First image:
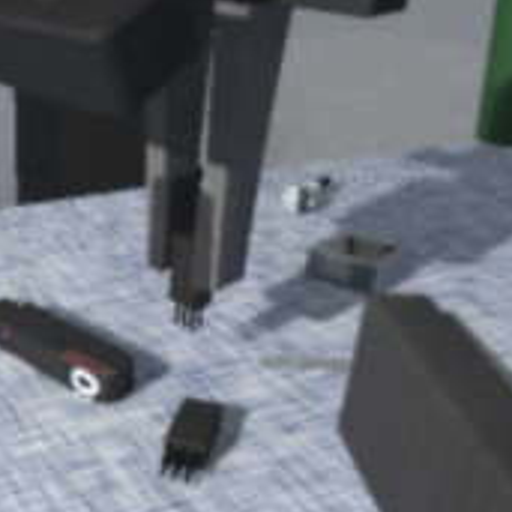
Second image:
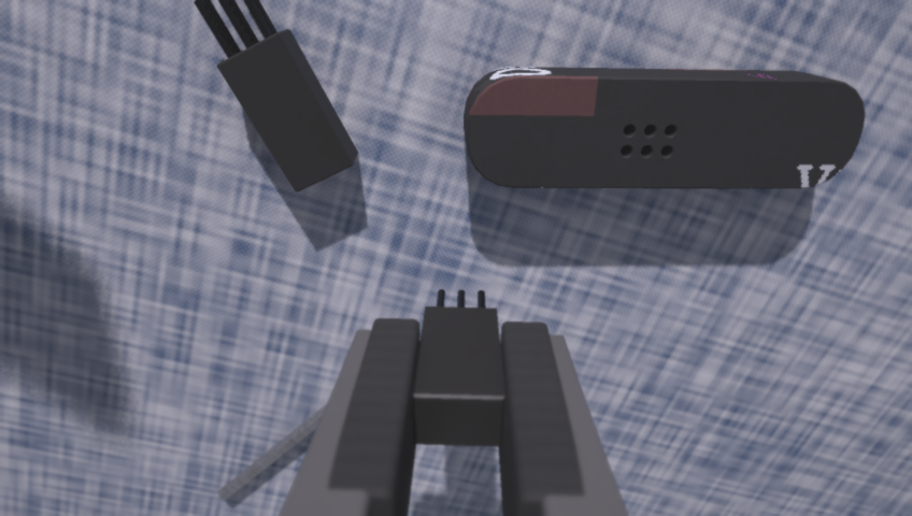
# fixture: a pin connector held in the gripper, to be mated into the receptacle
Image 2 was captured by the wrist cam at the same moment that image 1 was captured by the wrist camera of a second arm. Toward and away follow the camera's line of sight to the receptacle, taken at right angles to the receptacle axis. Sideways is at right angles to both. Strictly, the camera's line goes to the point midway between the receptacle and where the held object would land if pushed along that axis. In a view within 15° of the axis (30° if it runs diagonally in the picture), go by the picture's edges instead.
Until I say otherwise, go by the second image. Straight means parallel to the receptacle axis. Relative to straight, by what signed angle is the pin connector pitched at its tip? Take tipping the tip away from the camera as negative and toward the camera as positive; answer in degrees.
-3.3°
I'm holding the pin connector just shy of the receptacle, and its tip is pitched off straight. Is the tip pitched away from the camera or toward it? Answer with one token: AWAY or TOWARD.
AWAY
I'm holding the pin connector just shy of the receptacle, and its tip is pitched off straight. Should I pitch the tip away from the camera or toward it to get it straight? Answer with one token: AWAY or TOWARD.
TOWARD
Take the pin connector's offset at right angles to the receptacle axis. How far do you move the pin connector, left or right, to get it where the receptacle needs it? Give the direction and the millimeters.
40.8 mm right
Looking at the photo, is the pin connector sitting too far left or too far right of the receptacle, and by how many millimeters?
Too far left, 40.8 mm
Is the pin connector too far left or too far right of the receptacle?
left
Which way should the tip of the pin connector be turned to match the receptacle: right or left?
Left
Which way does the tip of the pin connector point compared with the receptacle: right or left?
Right
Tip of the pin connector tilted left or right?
Right
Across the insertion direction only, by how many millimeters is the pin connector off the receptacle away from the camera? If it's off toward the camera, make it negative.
+8.8 mm
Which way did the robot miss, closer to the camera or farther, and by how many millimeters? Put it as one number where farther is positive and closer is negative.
+8.8 mm
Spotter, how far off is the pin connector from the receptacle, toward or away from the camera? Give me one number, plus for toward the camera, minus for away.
-8.8 mm
